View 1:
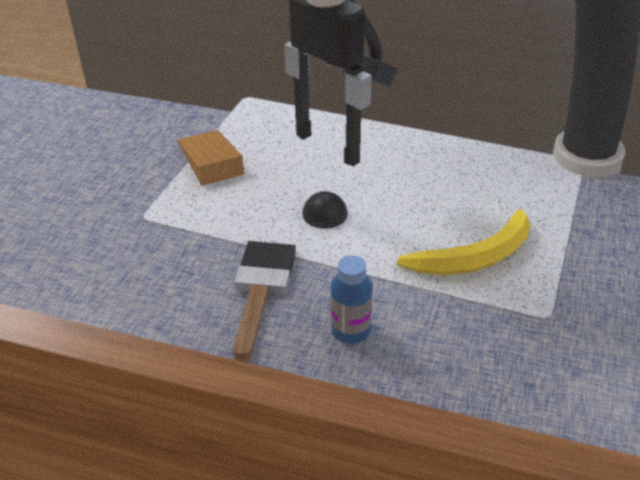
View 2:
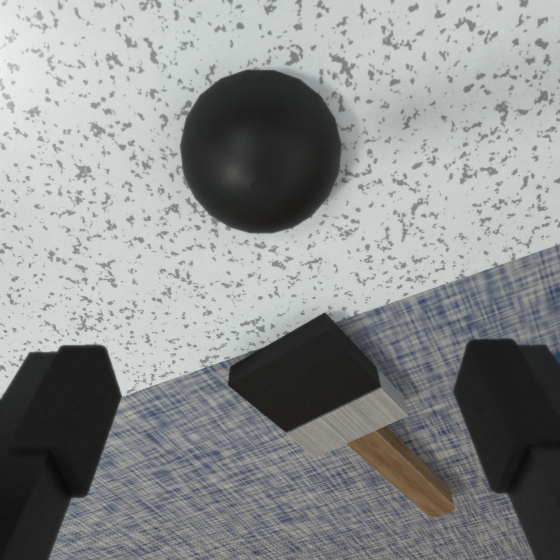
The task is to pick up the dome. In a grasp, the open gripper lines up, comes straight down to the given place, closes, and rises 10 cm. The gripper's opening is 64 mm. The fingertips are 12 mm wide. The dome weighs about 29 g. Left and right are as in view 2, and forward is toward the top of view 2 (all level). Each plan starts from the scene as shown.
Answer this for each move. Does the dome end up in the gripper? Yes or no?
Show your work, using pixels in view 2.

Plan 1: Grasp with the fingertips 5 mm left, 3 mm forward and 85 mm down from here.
Open fingertips: [172, 174] and [367, 170]
Their height above the table: 18 mm
Way in: clear.
The fingers overlap it by 11 mm from their tips.
They meet a corner or a slope.
That's too steep for friction to hold.
Answer: No

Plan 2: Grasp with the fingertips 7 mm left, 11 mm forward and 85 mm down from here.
Open fingertips: [162, 151] and [363, 147]
Their height above the table: 18 mm
Way in: clear.
The fingers overlap it by 11 mm from their tips.
They meet a corner or a slope.
That's too steep for friction to hold.
Answer: No
